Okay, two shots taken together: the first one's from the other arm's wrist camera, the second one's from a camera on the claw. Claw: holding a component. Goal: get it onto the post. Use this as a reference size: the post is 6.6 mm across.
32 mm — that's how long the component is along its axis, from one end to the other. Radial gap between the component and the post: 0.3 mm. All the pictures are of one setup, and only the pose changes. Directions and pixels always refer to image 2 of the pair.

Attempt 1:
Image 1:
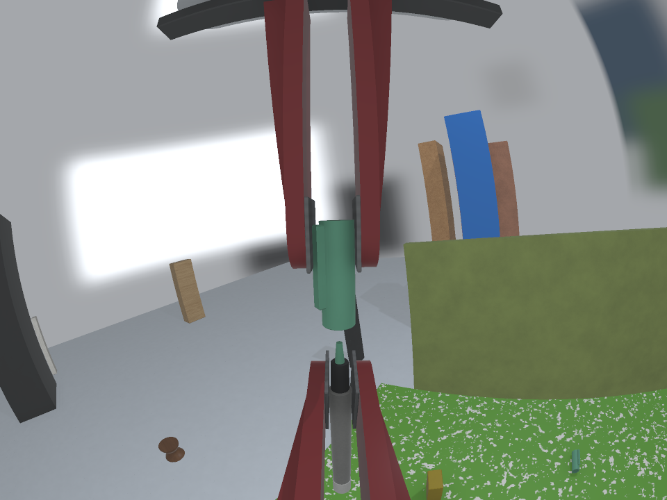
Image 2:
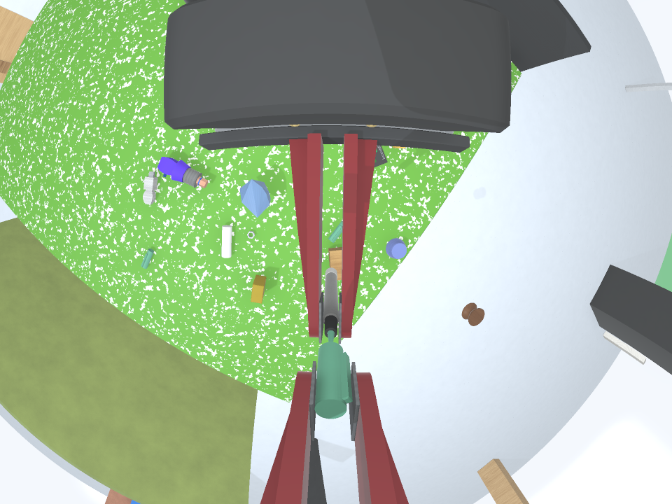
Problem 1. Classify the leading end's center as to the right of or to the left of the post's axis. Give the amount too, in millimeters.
0.0 mm
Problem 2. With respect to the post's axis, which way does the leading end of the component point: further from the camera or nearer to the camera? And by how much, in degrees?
0°
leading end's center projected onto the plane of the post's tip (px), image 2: (330, 342)

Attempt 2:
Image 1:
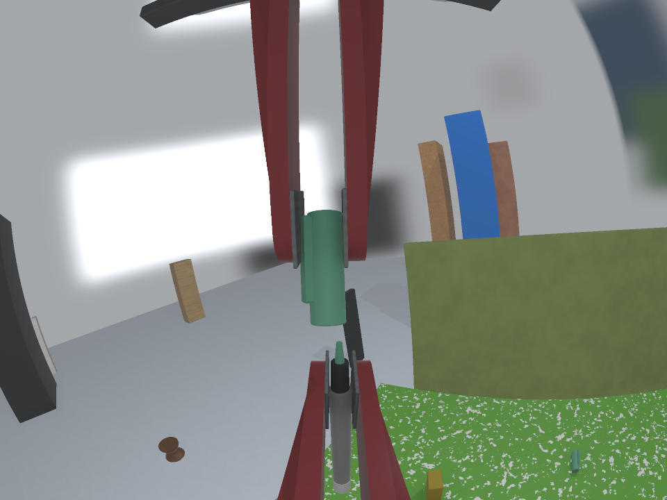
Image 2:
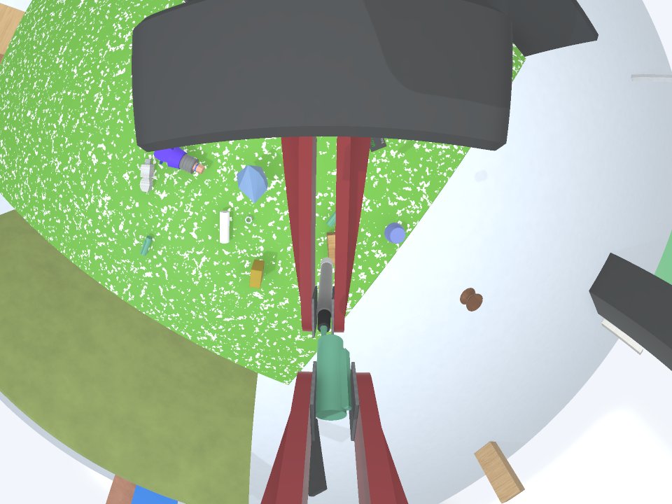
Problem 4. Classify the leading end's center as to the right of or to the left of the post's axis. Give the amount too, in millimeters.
right, 3.0 mm
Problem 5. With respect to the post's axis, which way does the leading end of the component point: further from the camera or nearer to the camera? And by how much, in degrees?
nearer, 13°
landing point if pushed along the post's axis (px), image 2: (330, 328)

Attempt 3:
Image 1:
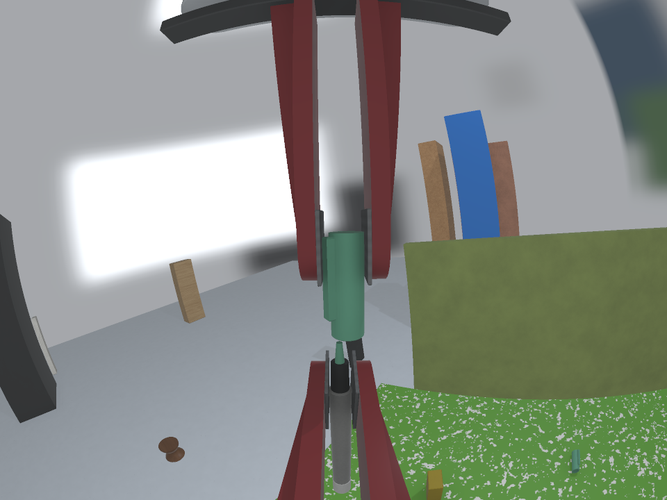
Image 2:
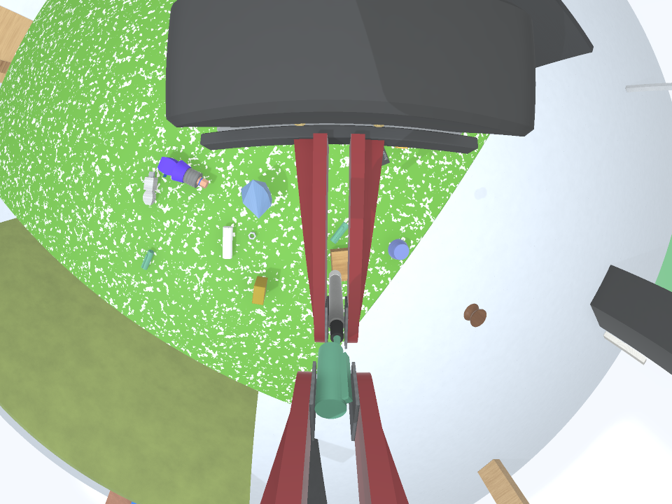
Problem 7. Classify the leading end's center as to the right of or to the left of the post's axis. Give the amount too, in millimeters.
left, 2.7 mm
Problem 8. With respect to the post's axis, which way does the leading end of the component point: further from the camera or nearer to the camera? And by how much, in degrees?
0°
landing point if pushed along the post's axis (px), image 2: (330, 347)

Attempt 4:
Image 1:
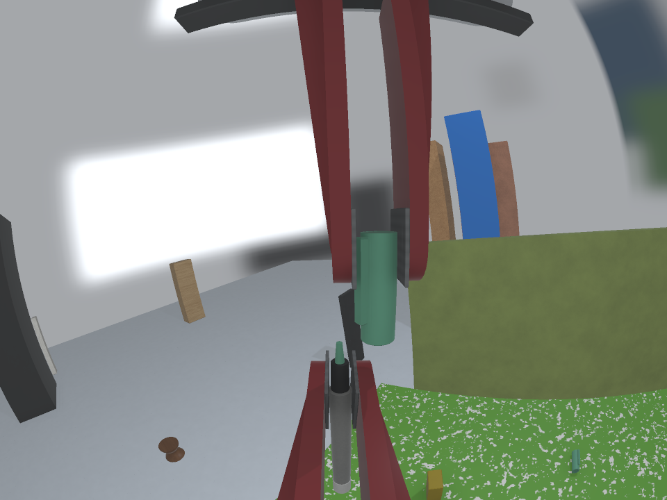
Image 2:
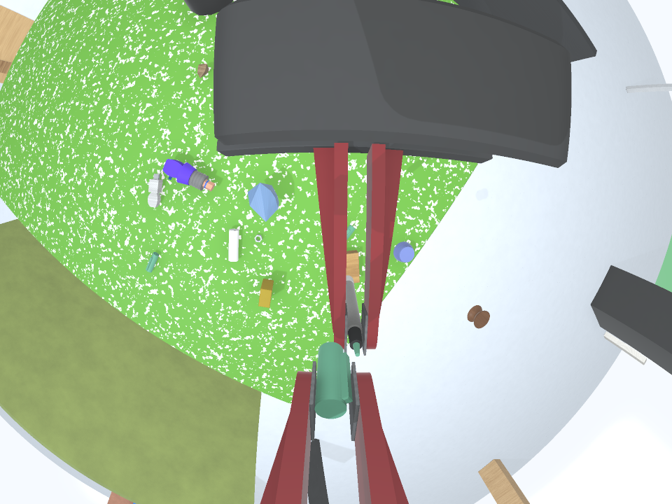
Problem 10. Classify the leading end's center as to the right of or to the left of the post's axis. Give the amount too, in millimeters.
left, 11.2 mm
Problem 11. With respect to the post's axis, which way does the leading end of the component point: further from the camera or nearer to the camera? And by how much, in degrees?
0°
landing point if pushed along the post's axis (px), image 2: (330, 347)
